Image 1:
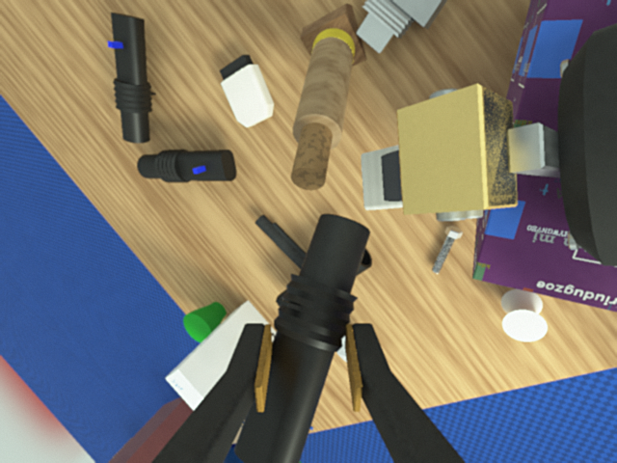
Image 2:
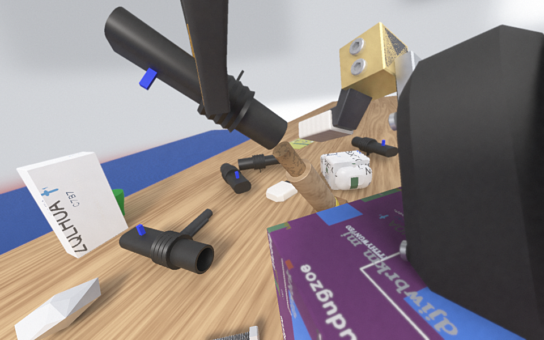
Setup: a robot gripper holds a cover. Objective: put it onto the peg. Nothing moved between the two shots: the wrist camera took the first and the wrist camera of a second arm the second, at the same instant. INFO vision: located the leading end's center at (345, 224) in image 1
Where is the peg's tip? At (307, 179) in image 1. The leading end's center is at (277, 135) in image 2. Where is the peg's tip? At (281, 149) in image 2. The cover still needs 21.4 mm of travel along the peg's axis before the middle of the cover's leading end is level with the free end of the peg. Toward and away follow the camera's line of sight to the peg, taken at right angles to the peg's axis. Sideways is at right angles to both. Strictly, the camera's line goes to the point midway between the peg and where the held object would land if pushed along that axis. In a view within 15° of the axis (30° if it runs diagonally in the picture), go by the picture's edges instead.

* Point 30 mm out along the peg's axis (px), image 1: (294, 244)
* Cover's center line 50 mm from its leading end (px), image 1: (296, 365)
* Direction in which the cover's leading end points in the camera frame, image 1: [0.33, -0.93, 0.18]
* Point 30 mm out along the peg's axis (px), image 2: (255, 117)
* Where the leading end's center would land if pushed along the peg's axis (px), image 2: (295, 158)
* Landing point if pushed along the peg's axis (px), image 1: (350, 177)

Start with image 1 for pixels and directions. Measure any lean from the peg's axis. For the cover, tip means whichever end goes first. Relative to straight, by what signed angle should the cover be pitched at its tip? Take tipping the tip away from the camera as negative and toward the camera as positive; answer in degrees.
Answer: -19°

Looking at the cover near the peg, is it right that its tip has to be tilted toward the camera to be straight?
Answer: No

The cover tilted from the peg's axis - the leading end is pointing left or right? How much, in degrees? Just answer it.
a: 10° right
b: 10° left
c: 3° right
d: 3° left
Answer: a

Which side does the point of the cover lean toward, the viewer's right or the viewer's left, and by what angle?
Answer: The viewer's right, 10°

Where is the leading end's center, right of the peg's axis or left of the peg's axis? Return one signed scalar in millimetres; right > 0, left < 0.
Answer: 16.4

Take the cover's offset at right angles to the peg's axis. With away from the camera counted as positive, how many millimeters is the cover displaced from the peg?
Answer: -5.3 mm

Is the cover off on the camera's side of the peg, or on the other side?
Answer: the camera's side

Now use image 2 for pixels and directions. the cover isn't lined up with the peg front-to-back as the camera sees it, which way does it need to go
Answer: back, away from the camera

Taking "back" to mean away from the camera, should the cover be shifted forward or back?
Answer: back

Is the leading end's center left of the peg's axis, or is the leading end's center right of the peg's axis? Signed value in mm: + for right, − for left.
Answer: 3.2

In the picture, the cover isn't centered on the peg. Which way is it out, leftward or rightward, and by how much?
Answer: Rightward, 3.2 mm
